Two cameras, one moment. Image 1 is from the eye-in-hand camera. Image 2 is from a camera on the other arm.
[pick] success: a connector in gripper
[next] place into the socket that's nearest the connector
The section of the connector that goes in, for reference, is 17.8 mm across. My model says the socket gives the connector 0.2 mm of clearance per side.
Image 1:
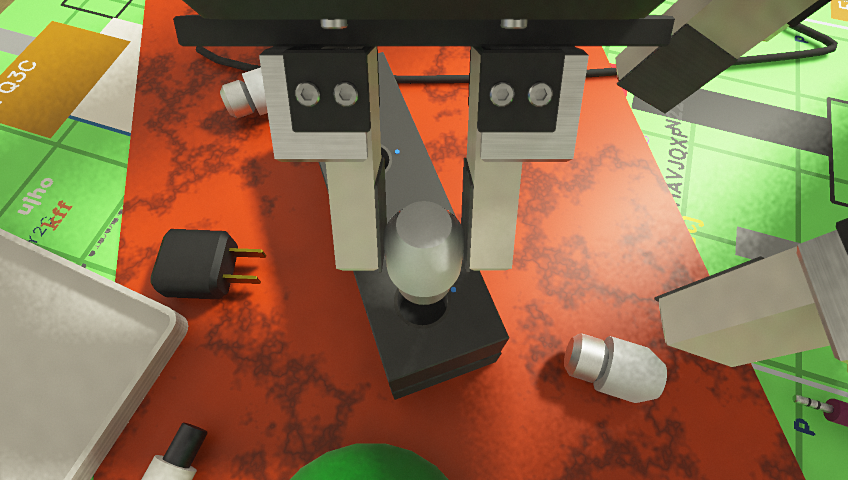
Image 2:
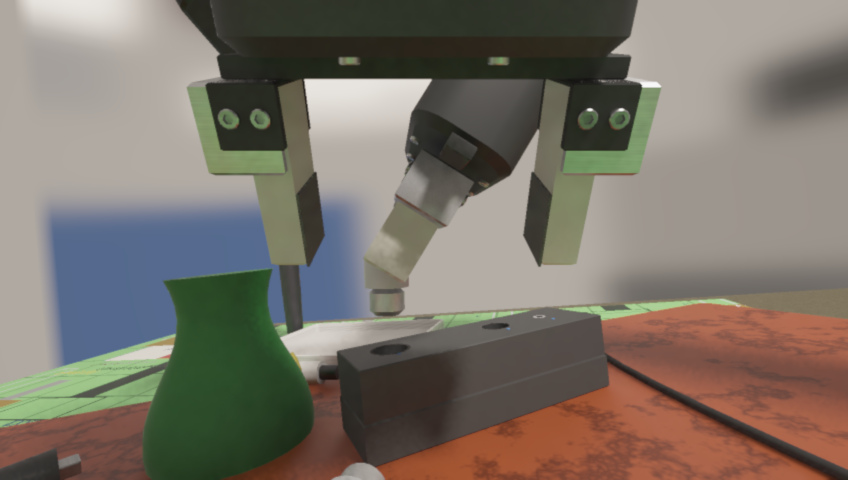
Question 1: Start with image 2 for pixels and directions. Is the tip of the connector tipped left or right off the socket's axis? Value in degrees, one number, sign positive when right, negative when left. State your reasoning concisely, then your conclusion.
Tip at [387, 314]
10 mm back along its center line: [386, 294]
If it were straight, that would be at [385, 294]
The difference has a component of 1.6 px right
At about 1.99 px/mm, that's 1.6 / 1.99 = 0.8 mm
Its top leans asin(0.8 / 10) = 5° that way, so its tip points left
=> -5

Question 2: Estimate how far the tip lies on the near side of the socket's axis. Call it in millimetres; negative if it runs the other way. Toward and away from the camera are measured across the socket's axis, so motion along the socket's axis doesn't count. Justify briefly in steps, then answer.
Image 2: tip at [387, 314], socket at [390, 349]
Image 1: tip at [423, 282], socket at [422, 300]
Let g be the gap along the axis, d the offset away from image 2's camera, and s the offset to the right in image 2
s ≈ 0.3 mm
In image 2 it looks 17.0 mm out along the axis: 0.97 g + 0.24 d = 17.0
In image 1 it looks 0.6 mm across the axis (right is positive): -1.0 d + 0.01 s = 0.6
Solving: g = 17.7 mm, d = -0.6 mm
=> +0.6
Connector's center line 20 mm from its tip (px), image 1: [423, 253]
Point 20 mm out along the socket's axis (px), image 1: [422, 280]
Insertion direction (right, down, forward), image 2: [0.10, 0.99, -0.01]
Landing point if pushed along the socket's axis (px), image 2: [390, 349]
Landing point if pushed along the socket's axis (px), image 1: [424, 299]
